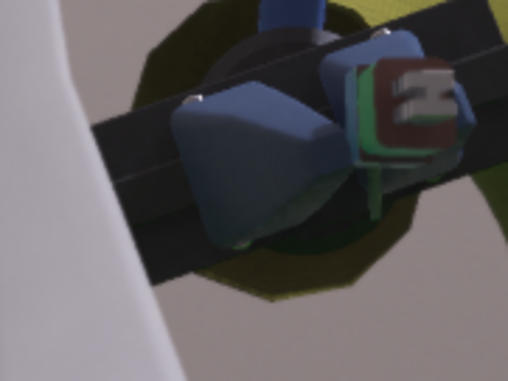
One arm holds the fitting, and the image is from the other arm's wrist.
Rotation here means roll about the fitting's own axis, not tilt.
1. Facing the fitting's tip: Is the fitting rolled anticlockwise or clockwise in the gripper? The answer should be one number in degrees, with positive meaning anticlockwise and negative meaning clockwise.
-19
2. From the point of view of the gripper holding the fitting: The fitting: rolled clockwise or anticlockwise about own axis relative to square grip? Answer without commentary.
anticlockwise
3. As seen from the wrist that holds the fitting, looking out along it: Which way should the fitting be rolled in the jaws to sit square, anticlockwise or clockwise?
clockwise
